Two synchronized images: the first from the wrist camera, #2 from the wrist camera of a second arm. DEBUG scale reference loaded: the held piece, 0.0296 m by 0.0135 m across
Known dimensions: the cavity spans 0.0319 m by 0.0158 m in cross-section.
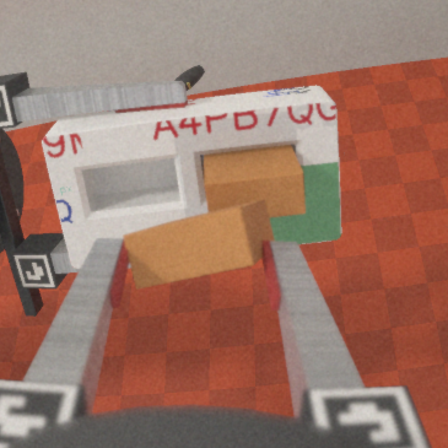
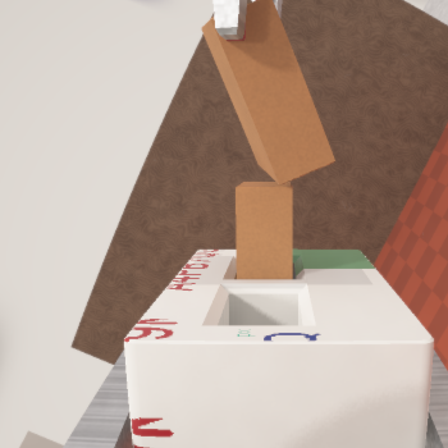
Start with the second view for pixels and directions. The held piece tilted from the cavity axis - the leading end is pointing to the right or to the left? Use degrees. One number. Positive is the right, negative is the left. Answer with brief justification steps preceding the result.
Leading end at (293, 163)
30 mm back along its center line: (246, 47)
If it were straight, that would be at (293, 41)
The difference has a component of 46.5 px to the left
At about 4.26 px/mm, that's 46.5 / 4.26 = 10.9 mm
Its back end leans asin(10.9 / 30) = 21° that way, so its leading end points to the right
Final answer: 21

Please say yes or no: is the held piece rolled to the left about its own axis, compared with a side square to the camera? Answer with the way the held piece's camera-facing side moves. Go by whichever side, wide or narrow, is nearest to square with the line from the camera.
No

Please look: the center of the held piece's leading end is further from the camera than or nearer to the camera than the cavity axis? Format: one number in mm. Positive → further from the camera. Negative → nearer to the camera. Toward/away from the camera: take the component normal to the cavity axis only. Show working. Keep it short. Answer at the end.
The second view: leading end at (293, 163), cavity at (261, 301)
The first view: leading end at (222, 232), cavity at (130, 187)
Let g be the gap along the axis, d the offset away from the second view's camera, and s the offset to the right in the second view
s ≈ 7.0 mm
In the second view it looks 33.2 mm out along the axis: 0.97 g + 0.23 d - 0.01 s = 33.2
In the first view it looks 29.6 mm across the axis (right is positive): 0.91 d + 0.42 s = 29.6
Solving: g = 27.4 mm, d = 29.3 mm
Final answer: 29.3

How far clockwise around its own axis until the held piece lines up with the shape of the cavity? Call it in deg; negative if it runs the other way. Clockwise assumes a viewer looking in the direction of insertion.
9

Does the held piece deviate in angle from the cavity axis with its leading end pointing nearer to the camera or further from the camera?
Further

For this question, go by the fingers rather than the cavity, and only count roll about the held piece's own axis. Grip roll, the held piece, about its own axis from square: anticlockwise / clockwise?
Anticlockwise
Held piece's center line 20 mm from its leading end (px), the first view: (205, 240)
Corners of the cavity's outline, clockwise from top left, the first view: (80, 172), (173, 160), (180, 203), (89, 214)
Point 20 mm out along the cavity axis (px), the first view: (123, 212)
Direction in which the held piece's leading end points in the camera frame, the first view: [0.26, -0.08, 0.96]
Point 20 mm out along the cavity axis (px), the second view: (261, 201)
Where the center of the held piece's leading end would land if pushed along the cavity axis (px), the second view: (293, 274)
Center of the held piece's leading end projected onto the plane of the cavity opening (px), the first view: (219, 196)
